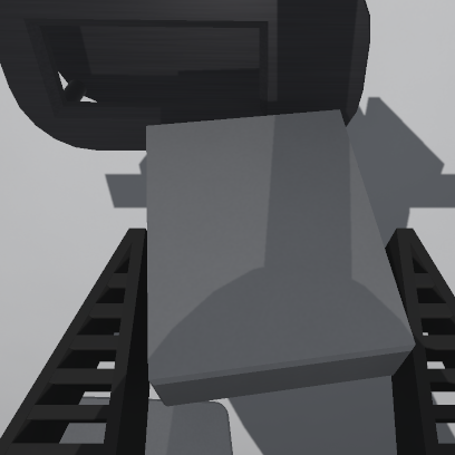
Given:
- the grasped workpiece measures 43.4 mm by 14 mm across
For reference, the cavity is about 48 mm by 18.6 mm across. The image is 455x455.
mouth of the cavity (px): (154, 72)
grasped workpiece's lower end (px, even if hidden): (245, 138)
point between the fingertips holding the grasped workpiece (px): (270, 241)
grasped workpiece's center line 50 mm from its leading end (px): (277, 335)
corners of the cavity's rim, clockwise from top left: (35, 28), (259, 31), (259, 112), (60, 110)
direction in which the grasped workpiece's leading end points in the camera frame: [-0.14, -0.84, 0.53]
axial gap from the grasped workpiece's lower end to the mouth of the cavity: 6.9 mm
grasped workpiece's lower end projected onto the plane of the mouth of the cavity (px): (246, 124)
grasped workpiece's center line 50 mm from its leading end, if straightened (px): (233, 293)
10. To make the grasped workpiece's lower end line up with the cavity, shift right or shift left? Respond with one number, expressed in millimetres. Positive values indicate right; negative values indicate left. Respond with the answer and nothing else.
-23.6
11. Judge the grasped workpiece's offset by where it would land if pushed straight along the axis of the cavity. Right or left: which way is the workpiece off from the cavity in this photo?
It's off to the right.
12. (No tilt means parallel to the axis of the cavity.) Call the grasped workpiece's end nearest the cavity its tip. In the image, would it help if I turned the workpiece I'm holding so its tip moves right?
Yes
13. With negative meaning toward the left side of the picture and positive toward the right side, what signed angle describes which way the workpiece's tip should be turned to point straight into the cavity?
+12.7°
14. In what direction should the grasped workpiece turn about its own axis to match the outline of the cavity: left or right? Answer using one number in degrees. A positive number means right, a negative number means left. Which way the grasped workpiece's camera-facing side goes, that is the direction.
+0.7
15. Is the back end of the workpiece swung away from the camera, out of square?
Yes
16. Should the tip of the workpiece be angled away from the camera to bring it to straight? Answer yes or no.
yes
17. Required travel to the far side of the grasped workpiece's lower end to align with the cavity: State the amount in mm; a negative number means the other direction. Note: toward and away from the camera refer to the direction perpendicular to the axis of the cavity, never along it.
-5.7
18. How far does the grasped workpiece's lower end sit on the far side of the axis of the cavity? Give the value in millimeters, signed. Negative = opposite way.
+5.7
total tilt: 17.7°
